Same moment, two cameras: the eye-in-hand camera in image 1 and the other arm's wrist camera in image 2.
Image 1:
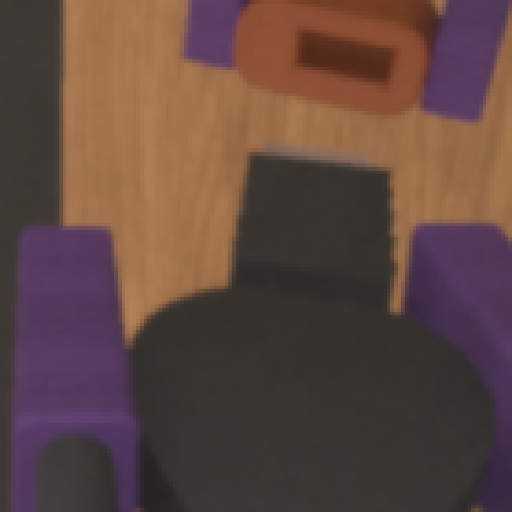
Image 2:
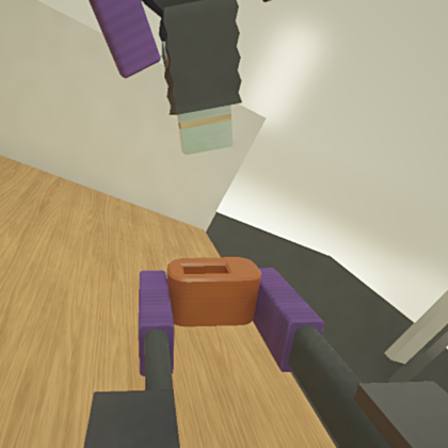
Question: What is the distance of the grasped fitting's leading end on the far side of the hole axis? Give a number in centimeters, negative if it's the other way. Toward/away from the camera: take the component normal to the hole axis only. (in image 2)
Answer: -0.18

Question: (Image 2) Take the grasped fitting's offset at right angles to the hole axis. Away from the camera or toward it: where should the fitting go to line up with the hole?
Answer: Away from it

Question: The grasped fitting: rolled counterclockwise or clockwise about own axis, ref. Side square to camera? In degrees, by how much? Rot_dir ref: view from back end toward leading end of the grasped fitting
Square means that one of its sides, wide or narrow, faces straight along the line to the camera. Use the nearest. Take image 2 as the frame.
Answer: Counterclockwise, 12°

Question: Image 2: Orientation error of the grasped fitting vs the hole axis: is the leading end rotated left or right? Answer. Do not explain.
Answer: Right

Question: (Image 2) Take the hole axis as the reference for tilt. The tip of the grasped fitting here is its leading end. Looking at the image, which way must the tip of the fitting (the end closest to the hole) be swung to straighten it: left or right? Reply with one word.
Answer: left
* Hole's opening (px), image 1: (344, 59)
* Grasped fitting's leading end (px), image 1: (315, 164)
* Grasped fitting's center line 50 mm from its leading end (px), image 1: (300, 397)
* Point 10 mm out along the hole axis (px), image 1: (334, 81)
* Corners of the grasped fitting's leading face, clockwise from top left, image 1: (268, 142), (368, 155), (363, 186), (264, 173)
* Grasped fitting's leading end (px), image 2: (206, 150)
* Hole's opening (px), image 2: (205, 268)
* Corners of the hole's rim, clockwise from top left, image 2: (182, 264), (225, 263), (229, 272), (184, 273)
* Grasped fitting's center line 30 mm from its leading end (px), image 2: (196, 36)
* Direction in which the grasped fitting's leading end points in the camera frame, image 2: [0.16, 0.89, 0.42]
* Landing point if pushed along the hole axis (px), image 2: (198, 269)
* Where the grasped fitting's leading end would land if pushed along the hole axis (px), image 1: (361, 56)

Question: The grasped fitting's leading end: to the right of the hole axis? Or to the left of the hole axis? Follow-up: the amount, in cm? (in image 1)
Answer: Right, 0.25 cm

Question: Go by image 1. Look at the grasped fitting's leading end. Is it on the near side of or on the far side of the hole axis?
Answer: Near side
